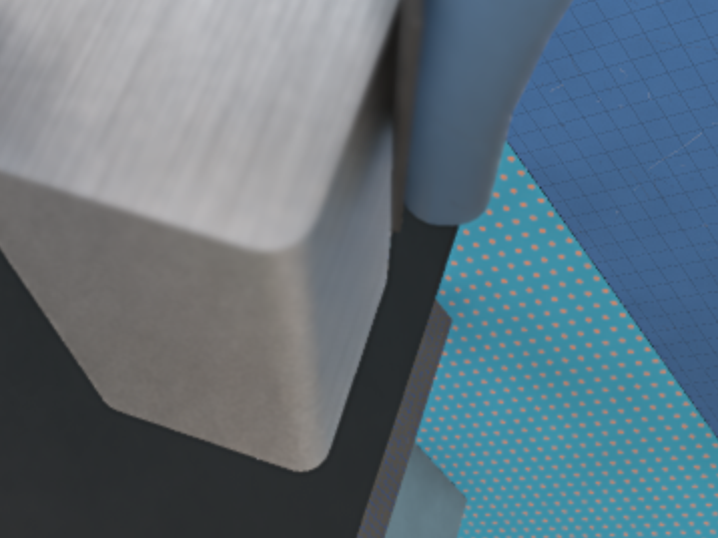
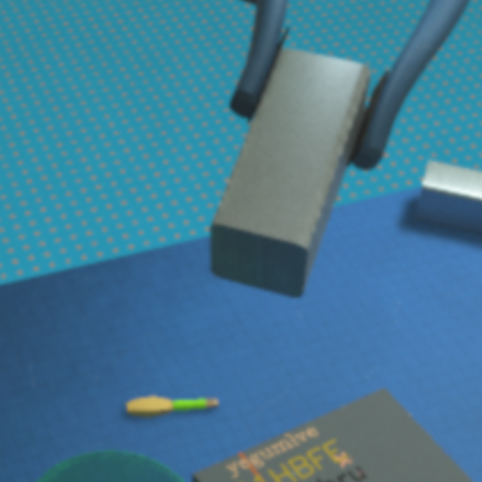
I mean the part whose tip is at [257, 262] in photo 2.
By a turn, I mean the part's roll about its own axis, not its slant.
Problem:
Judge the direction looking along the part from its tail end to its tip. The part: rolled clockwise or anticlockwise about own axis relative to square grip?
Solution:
Clockwise
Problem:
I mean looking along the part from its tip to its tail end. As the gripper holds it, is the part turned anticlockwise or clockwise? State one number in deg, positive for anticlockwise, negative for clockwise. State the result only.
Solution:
17
